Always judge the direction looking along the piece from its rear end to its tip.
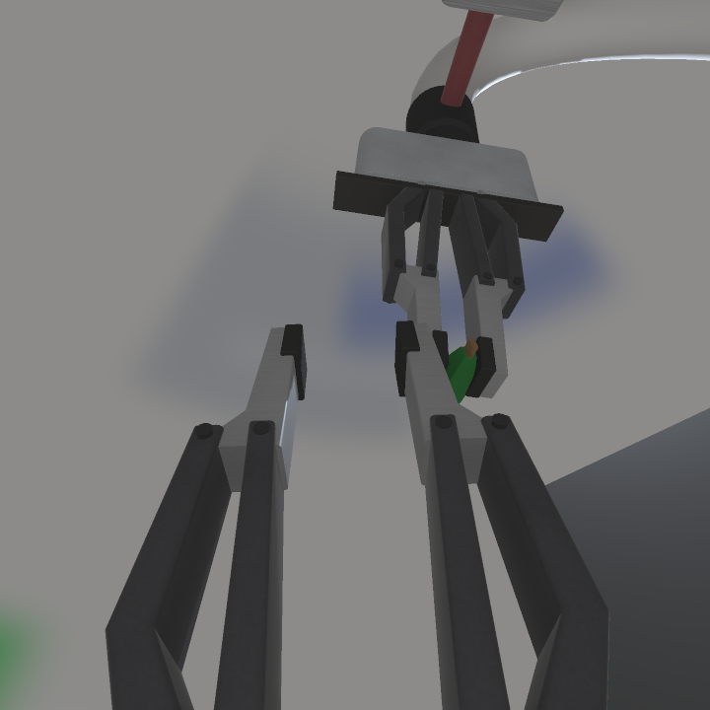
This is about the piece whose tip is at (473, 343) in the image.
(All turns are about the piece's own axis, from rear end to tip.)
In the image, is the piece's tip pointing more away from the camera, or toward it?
toward
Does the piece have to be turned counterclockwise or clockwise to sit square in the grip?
counterclockwise
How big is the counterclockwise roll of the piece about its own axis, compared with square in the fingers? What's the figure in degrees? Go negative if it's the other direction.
-15
